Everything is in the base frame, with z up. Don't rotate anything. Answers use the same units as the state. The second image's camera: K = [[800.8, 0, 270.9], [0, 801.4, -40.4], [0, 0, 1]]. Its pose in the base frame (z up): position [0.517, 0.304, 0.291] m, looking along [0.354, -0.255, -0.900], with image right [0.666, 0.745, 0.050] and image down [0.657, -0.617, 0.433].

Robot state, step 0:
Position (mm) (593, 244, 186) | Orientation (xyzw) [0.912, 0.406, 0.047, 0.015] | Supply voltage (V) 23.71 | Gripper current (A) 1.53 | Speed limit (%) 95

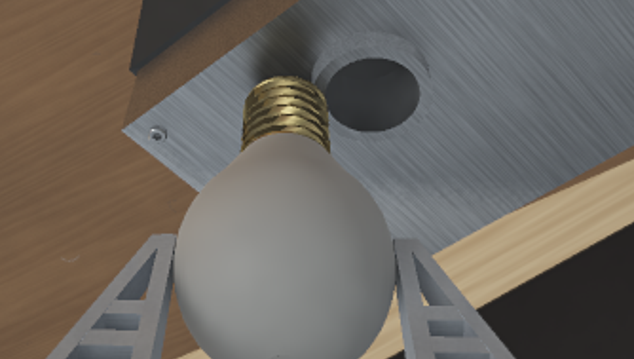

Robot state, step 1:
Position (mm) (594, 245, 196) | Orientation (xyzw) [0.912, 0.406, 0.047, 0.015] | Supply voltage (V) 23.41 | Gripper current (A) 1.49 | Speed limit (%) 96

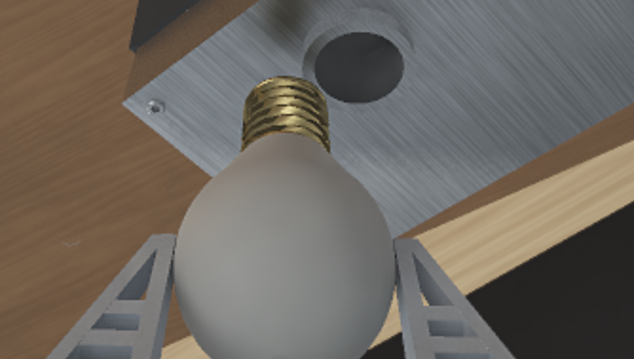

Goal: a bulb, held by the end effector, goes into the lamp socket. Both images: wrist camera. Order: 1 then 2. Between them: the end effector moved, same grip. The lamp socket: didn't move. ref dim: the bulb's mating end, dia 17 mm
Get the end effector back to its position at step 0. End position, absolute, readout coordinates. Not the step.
(593, 244, 186)
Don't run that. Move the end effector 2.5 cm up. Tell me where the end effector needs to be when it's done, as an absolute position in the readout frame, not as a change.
(594, 245, 221)
